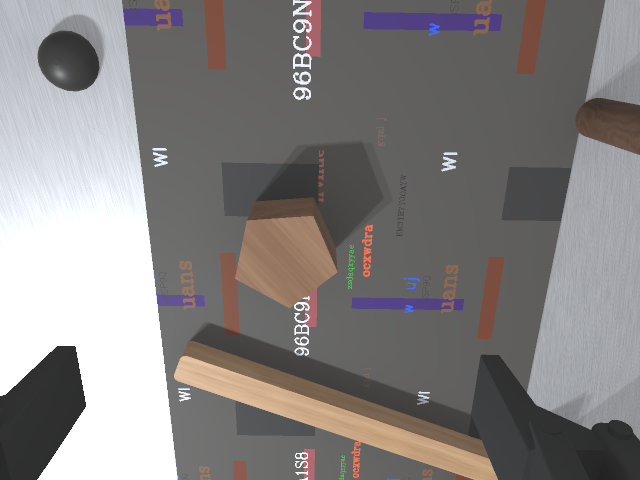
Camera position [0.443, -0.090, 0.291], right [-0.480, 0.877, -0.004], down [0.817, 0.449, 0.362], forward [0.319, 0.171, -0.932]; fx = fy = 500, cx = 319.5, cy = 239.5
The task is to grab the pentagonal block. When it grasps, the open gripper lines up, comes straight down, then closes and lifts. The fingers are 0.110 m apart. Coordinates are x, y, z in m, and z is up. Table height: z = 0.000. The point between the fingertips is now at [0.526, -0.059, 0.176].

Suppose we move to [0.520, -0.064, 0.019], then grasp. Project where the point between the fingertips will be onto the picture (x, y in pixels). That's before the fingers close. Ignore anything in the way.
[298, 197]

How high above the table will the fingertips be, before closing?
0.019 m

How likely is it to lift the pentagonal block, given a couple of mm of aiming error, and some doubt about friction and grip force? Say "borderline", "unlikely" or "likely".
borderline

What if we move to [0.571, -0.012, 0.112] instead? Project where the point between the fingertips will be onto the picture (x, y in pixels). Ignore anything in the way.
[338, 408]

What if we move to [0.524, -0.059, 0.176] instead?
[281, 377]
